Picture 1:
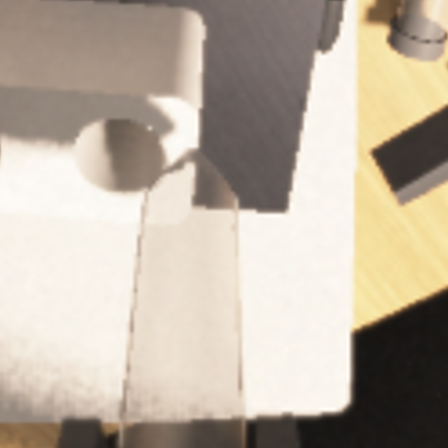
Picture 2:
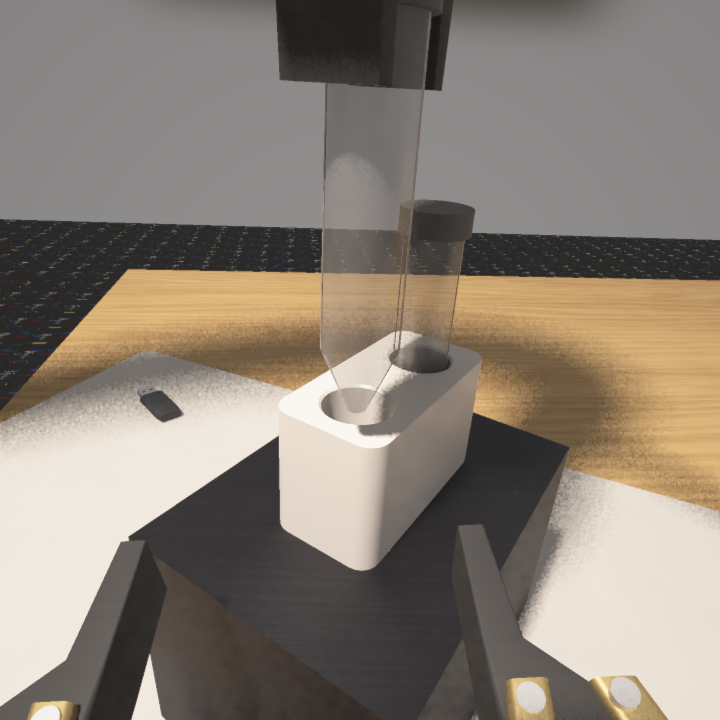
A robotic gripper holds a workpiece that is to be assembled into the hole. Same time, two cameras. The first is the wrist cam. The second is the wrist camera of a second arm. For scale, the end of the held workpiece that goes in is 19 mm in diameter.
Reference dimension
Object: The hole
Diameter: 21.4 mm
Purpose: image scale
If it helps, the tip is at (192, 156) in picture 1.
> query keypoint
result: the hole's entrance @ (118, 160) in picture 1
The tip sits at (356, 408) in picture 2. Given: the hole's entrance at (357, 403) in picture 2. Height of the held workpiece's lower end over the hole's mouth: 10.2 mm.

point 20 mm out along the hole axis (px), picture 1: (109, 217)
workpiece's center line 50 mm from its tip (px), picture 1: (185, 335)
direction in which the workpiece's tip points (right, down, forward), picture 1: [-0.04, -0.60, 0.80]
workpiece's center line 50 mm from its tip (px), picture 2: (367, 206)
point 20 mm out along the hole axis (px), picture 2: (361, 341)
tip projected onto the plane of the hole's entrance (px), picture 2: (354, 441)
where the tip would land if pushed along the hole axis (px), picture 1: (193, 128)

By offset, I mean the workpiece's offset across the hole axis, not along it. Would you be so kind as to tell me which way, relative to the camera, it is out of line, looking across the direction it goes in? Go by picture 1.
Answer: Toward the camera

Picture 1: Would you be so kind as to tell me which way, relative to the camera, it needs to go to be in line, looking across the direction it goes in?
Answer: Away from the camera

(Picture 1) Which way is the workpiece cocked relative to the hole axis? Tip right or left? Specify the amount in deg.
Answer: 0°

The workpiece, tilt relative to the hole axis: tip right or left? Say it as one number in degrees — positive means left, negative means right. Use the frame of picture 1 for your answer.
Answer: 0

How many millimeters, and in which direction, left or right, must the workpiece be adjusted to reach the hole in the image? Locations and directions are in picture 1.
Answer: 15.9 mm, left

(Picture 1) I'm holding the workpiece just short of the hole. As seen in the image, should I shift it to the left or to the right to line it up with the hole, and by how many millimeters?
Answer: To the left, 15.9 mm

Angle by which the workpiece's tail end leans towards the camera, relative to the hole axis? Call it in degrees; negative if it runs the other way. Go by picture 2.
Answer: 0

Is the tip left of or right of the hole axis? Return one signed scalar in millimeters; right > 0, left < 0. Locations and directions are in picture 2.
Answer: -0.2
